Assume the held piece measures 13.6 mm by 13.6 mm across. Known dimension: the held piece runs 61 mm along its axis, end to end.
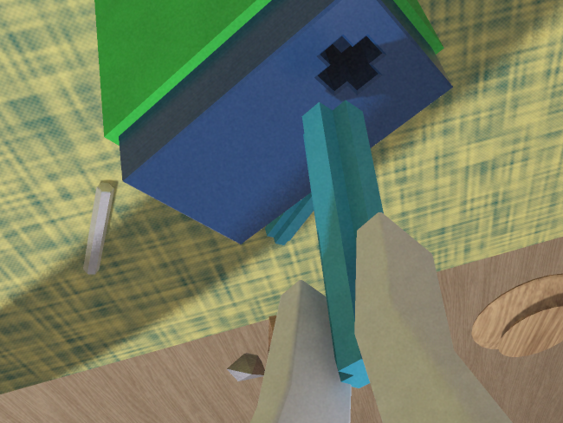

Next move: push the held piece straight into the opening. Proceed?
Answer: Not yet. Tilt the held piece's rear end 8 degrees to the right and 3 degrees nearer to the camera, pivoting on its tip. Twist it 8 degrees clockwise, as seen from its rear end. Move the held piece 8.5 mm to the right and 2.4 mm nearer to the camera. Then push it straight in.
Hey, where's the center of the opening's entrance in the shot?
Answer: [350, 66]
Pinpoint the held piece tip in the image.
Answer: [332, 123]
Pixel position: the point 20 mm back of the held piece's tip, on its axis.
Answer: [344, 193]
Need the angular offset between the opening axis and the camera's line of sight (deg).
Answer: 39
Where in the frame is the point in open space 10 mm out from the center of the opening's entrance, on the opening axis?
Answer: [361, 93]
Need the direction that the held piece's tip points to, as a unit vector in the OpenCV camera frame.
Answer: [-0.17, -0.85, 0.50]
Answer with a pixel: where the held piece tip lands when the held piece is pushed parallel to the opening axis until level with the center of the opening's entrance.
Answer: [319, 87]
